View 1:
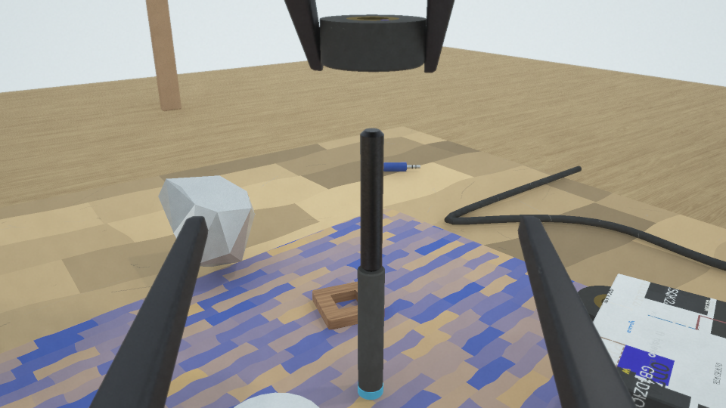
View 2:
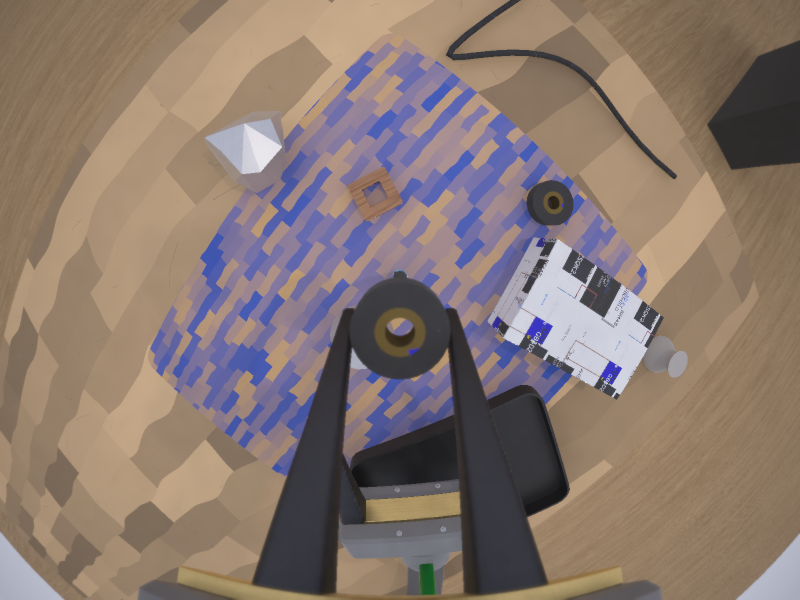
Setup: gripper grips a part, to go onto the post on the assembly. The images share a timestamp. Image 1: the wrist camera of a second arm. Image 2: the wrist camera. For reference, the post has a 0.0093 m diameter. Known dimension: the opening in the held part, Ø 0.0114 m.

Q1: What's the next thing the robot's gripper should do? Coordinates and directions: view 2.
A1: It's lined up and straight, so slide it straight on.
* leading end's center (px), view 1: (372, 63)
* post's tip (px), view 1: (372, 130)
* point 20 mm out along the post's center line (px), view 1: (372, 77)
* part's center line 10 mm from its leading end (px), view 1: (372, 35)
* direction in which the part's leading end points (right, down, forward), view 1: [0.00, 0.92, 0.39]
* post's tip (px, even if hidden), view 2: (400, 309)
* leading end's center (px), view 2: (400, 322)
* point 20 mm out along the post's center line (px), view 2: (400, 319)
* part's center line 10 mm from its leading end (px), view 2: (400, 328)
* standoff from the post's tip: 25.1 mm
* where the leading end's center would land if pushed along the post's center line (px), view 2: (400, 309)
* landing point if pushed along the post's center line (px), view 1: (372, 130)
